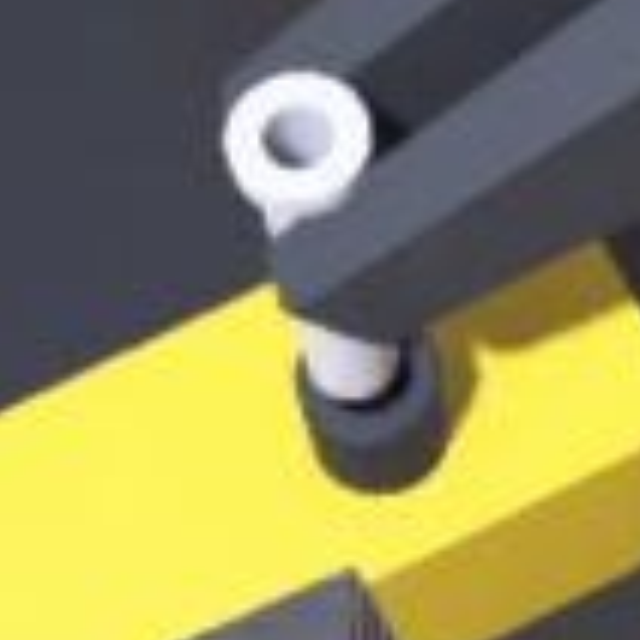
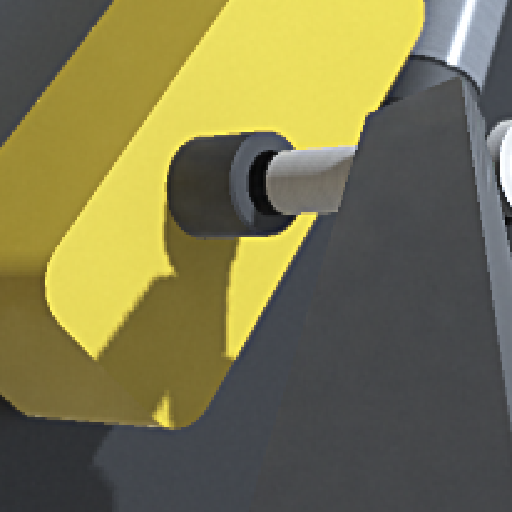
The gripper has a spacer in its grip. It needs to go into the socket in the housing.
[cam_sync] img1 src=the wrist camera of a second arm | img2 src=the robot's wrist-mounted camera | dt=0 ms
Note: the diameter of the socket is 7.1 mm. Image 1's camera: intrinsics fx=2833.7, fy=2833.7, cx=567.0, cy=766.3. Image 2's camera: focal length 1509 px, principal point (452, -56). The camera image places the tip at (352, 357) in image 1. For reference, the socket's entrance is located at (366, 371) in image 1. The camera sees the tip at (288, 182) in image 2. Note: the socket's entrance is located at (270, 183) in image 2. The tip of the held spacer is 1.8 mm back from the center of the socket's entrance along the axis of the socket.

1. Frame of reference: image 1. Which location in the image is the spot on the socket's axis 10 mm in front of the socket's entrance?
(352, 312)

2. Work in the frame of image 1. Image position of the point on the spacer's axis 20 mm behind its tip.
(320, 229)

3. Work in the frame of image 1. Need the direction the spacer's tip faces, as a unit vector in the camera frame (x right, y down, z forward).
[0.04, 0.30, 0.95]

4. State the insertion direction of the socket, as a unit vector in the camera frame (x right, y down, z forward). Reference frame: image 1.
[0.04, 0.30, 0.95]

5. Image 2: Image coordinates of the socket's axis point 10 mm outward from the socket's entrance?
(337, 179)

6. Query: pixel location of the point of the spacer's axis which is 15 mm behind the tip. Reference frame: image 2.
(392, 176)

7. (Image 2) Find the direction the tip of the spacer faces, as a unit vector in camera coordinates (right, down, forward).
[-0.78, 0.14, 0.62]

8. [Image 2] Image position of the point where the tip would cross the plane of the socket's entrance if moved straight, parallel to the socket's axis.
(277, 183)

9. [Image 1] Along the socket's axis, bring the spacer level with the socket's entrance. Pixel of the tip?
(355, 367)

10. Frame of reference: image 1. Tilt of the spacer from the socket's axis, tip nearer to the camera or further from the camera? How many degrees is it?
0°

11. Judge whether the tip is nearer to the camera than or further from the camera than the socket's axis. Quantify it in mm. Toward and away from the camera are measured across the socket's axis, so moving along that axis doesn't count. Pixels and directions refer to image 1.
further, 1 mm

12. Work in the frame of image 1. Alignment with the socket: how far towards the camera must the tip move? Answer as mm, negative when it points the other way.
1

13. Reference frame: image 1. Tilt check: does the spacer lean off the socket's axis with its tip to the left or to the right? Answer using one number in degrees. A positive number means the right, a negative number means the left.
0

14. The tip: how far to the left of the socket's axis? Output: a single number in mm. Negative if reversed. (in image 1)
1

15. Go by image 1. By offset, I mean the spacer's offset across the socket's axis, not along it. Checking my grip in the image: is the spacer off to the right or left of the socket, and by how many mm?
Left, 1 mm
